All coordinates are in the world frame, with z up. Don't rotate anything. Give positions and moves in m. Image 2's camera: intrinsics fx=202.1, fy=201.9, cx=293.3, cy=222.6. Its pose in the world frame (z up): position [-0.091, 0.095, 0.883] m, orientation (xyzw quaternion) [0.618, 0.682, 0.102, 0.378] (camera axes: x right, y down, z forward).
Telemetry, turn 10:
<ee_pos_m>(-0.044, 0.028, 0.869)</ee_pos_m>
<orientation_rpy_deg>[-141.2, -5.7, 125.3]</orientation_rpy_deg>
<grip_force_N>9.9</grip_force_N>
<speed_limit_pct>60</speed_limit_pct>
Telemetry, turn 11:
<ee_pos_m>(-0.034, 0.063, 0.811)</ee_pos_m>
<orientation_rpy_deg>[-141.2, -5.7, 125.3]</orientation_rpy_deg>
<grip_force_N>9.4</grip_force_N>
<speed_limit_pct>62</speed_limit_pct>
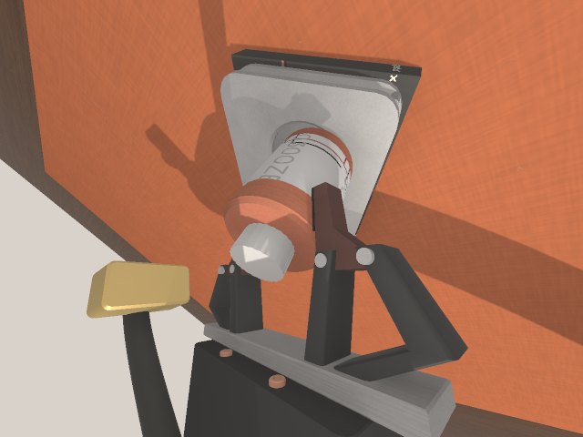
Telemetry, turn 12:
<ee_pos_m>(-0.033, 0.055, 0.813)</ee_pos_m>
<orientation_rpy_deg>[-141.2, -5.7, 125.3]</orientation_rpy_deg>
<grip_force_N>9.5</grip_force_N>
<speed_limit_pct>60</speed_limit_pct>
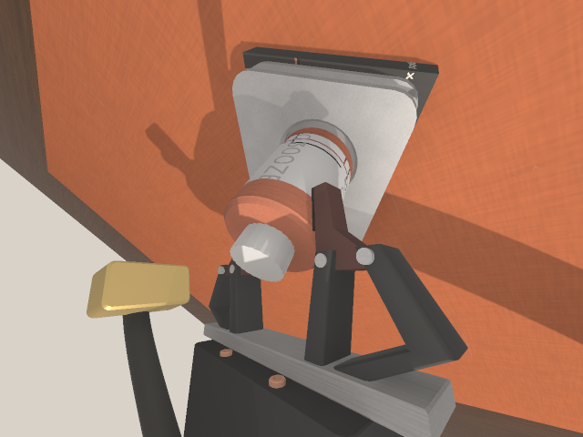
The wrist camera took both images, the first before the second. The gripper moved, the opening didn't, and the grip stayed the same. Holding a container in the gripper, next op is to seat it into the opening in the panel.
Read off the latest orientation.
[-141.2, -5.7, 125.3]

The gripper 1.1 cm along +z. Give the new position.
(-0.033, 0.055, 0.824)

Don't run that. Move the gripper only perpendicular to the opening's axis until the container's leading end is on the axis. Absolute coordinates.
(-0.032, 0.053, 0.813)

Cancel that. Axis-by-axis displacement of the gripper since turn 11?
(0.001, -0.008, 0.002)
